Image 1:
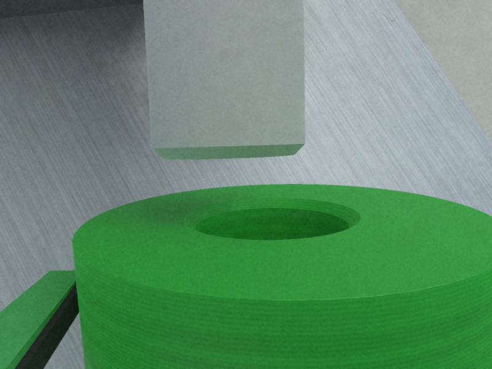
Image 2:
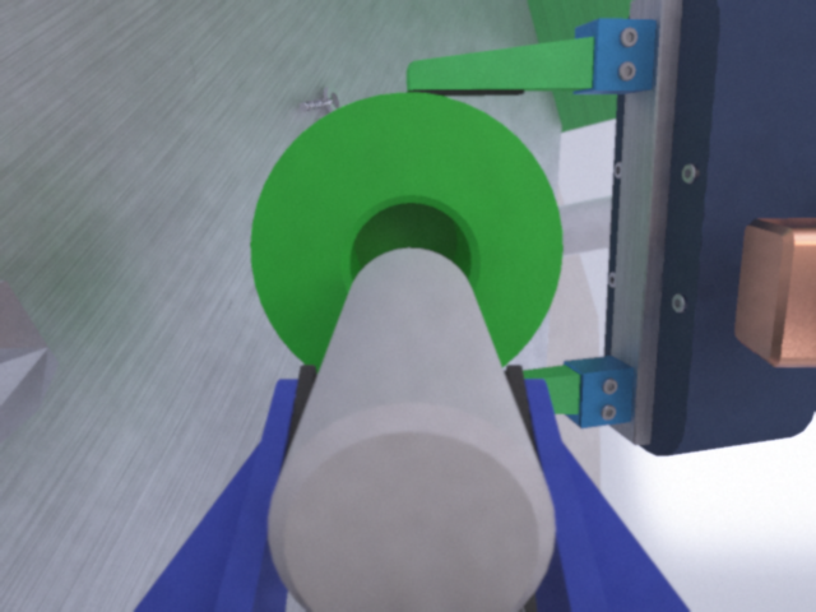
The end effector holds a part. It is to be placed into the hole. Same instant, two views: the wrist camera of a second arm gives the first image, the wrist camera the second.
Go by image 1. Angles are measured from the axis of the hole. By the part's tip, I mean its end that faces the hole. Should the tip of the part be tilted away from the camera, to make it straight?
Yes

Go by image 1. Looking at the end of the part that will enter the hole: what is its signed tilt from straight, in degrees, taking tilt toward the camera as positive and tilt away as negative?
3°

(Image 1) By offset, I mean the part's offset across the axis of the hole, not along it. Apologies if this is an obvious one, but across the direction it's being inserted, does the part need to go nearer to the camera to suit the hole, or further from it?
nearer

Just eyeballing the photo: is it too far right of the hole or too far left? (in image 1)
It's too far left.

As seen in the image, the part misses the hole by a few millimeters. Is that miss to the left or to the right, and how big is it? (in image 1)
To the left, 8 mm

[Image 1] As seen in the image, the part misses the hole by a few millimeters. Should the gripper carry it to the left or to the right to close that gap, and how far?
To the right, 8 mm
